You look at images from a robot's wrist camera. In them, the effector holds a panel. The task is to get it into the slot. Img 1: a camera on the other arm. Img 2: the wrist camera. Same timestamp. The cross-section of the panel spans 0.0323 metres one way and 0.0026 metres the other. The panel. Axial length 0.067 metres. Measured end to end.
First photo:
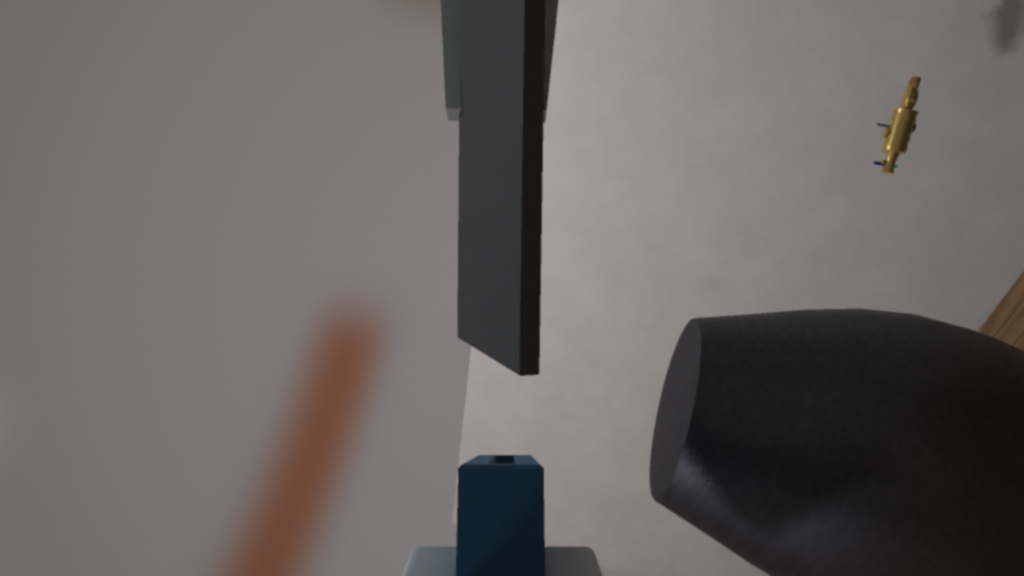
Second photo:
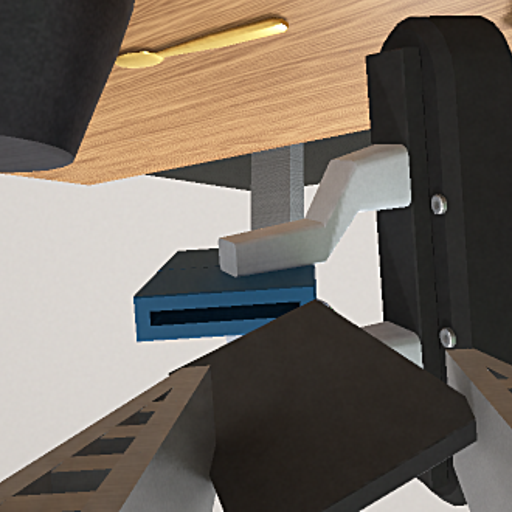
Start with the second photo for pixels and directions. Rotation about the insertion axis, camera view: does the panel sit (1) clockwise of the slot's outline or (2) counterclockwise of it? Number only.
2
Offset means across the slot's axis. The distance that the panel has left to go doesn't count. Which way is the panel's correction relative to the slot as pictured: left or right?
Left
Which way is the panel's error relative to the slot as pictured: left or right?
Right
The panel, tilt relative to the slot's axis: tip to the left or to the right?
left
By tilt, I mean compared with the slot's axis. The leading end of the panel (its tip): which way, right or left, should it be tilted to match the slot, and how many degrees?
Right, 16°
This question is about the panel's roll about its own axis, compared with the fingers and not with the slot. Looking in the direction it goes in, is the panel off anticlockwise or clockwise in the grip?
anticlockwise
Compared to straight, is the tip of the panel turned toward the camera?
No
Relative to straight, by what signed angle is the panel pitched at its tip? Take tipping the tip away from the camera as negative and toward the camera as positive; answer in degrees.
-8°
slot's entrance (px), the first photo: (503, 458)
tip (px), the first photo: (491, 353)
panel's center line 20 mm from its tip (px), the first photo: (492, 216)
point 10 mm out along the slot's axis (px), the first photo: (503, 391)
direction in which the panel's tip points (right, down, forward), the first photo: [-0.01, 1.00, 0.06]
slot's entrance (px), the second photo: (225, 313)
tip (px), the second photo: (246, 340)
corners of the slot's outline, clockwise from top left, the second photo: (149, 311), (300, 301), (301, 316), (150, 326)
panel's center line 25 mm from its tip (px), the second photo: (279, 378)
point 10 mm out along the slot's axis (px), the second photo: (219, 326)
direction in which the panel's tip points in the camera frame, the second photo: [-0.28, 0.00, 0.96]
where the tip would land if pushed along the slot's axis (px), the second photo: (252, 319)
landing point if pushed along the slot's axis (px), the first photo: (490, 460)
